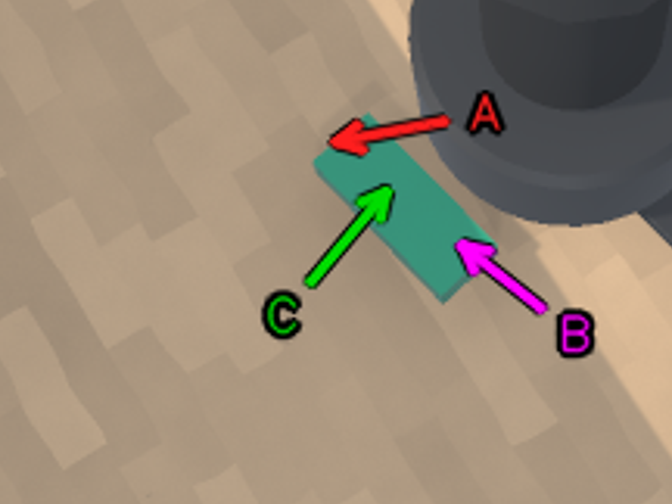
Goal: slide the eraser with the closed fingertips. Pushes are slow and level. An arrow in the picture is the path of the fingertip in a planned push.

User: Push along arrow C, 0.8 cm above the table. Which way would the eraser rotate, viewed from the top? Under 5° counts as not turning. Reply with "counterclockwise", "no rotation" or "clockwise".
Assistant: clockwise
